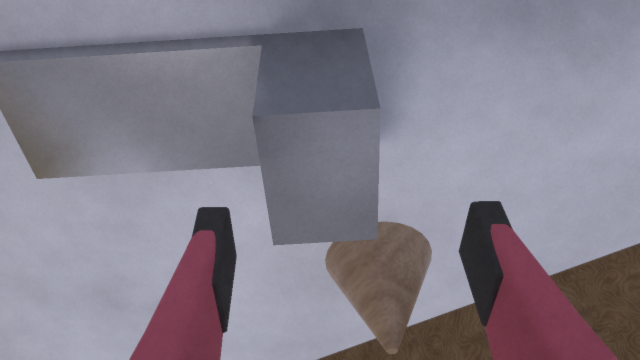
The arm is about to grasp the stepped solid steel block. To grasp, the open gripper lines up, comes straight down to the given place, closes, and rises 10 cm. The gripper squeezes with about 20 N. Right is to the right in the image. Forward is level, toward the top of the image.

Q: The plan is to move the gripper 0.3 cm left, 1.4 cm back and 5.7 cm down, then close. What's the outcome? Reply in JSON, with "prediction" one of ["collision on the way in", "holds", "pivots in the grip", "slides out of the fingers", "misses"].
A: {"prediction": "holds"}
